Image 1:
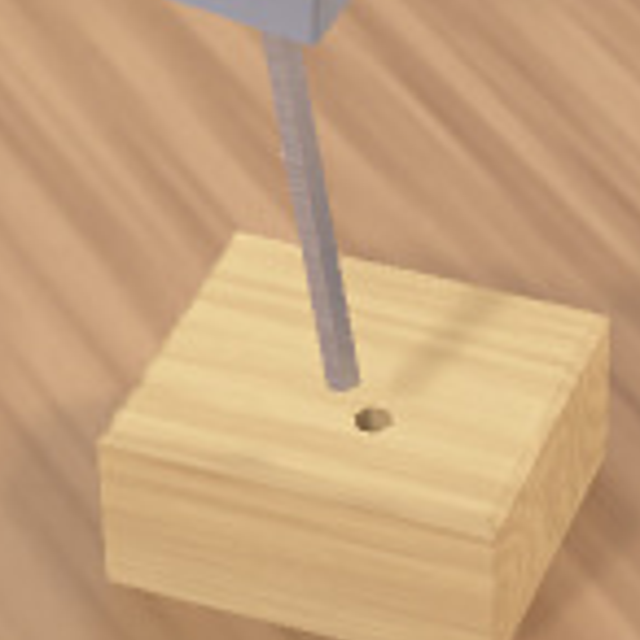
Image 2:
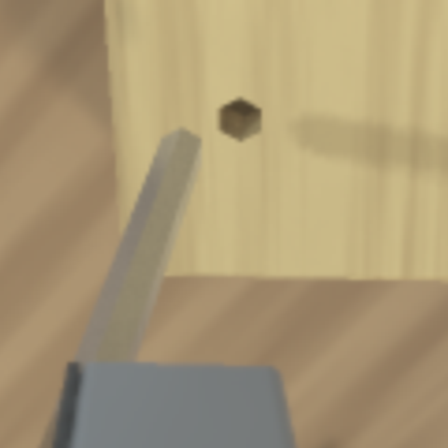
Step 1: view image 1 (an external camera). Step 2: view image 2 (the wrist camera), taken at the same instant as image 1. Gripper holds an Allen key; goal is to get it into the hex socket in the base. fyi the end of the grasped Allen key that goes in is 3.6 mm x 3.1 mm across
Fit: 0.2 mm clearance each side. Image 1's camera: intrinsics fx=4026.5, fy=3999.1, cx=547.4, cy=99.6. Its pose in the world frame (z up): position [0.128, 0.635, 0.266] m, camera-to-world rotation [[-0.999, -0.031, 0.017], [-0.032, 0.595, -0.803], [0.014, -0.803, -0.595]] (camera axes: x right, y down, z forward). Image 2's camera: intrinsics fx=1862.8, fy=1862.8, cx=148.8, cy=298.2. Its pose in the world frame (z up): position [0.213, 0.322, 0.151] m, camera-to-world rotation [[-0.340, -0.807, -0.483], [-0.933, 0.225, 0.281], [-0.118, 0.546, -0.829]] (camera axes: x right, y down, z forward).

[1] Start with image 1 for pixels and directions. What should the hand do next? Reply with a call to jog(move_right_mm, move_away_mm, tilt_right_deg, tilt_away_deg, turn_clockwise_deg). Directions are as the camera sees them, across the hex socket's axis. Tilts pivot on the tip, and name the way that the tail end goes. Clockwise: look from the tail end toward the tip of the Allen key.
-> jog(2.7, 3.0, 7, -1, -1)
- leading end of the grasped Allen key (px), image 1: [343, 382]
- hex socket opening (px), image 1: [373, 420]
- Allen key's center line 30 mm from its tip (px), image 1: [295, 119]
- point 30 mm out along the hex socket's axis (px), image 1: [369, 165]
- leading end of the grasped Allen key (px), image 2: [182, 148]
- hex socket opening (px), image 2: [240, 119]
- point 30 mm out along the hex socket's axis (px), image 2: [205, 329]
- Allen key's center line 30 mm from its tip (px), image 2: [118, 325]
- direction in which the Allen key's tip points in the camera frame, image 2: [0.15, -0.44, 0.89]
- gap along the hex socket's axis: 7.3 mm
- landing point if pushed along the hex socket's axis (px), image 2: [191, 104]
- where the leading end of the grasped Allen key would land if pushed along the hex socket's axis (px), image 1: [344, 442]
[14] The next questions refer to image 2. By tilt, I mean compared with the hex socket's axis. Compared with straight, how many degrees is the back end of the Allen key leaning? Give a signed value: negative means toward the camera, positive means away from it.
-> -7°
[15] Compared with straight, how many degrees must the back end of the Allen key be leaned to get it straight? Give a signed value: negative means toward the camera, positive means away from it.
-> +7°
